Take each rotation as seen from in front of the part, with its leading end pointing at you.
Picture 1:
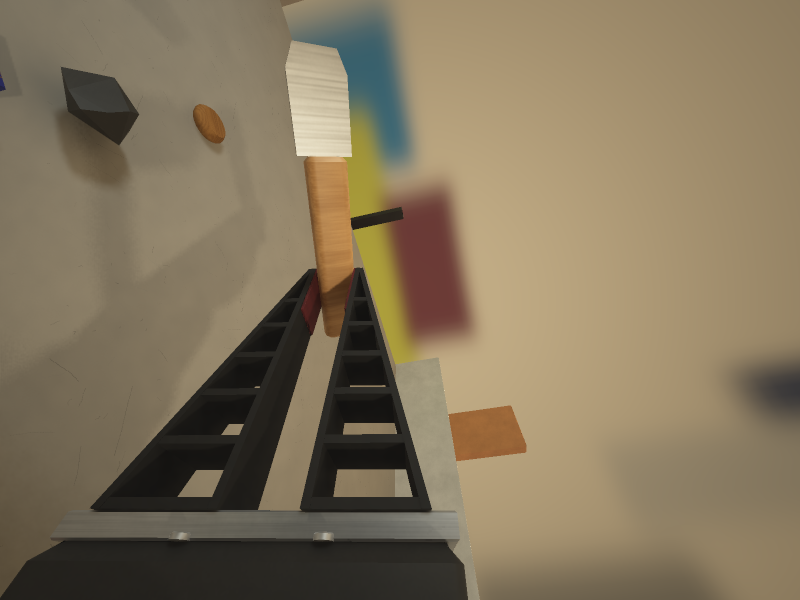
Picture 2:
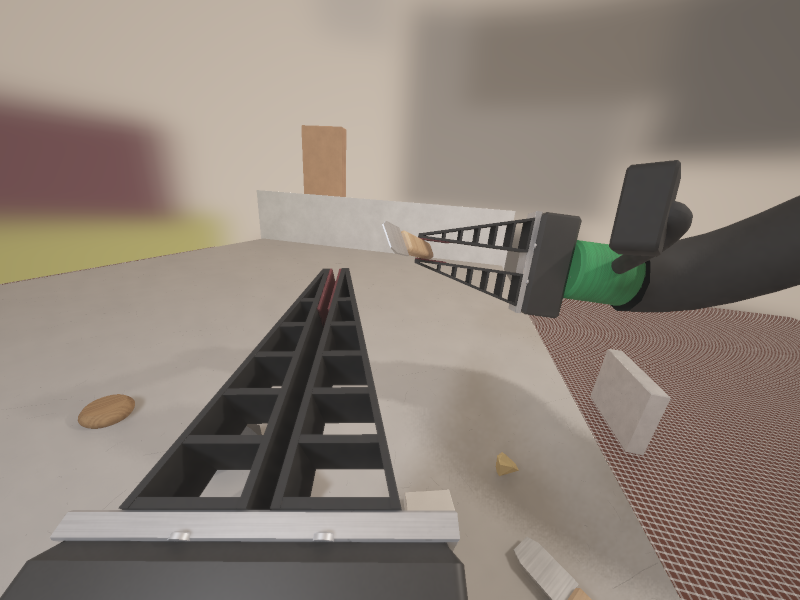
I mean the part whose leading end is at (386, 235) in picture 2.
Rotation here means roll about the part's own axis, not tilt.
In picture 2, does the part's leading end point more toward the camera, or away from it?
toward

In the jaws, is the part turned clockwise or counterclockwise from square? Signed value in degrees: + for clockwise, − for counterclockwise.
-29
